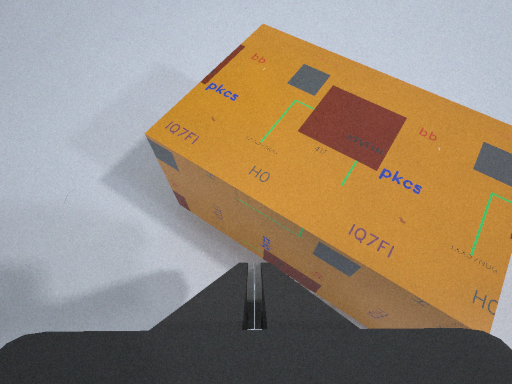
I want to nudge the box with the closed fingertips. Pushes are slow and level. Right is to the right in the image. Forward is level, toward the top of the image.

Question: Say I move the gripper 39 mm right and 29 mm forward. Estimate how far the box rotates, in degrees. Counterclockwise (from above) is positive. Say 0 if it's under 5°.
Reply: 15

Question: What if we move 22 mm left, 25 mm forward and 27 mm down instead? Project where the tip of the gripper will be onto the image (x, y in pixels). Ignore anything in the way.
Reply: (209, 237)

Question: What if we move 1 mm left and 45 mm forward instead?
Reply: (252, 172)

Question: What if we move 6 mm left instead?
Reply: (239, 274)

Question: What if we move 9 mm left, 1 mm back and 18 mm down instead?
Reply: (233, 287)

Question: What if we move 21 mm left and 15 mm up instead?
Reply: (191, 263)

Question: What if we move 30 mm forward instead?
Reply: (254, 203)

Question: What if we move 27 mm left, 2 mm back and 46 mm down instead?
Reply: (200, 300)
